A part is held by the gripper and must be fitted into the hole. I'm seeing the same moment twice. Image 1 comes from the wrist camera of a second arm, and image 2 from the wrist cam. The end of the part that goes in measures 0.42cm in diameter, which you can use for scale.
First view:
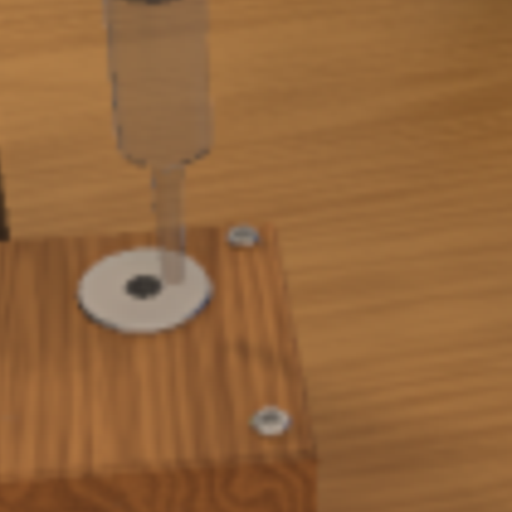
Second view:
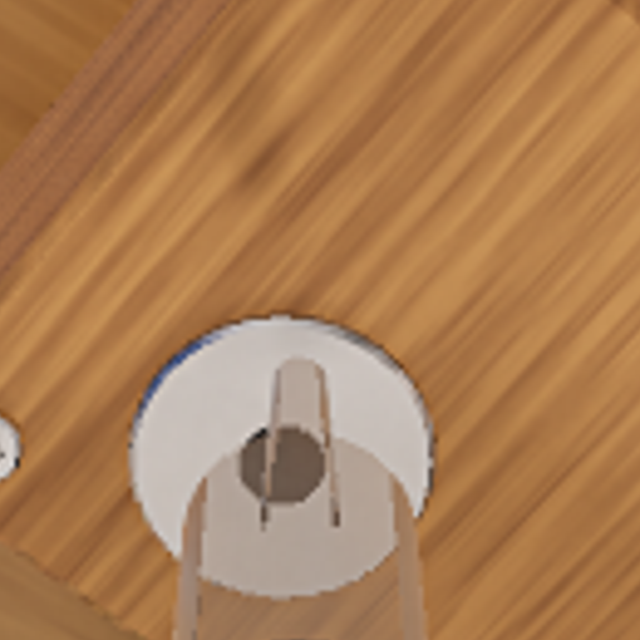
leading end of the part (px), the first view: x=173, y=278
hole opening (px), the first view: x=143, y=286
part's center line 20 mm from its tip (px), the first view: x=165, y=155
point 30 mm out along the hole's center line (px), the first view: x=129, y=106
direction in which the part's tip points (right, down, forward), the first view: [0.02, 0.77, 0.64]
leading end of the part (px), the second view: x=300, y=383
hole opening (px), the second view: x=282, y=465
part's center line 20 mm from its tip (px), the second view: x=300, y=523
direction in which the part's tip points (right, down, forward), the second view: [0.00, -0.42, 0.91]
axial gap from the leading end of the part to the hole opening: 6.5 mm
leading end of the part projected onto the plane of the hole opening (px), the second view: x=300, y=344
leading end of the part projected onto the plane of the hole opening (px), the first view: x=175, y=314

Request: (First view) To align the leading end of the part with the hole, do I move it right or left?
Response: left

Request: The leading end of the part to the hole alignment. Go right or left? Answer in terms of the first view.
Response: left

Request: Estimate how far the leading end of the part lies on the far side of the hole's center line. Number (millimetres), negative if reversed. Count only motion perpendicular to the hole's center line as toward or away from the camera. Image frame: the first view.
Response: -7.0
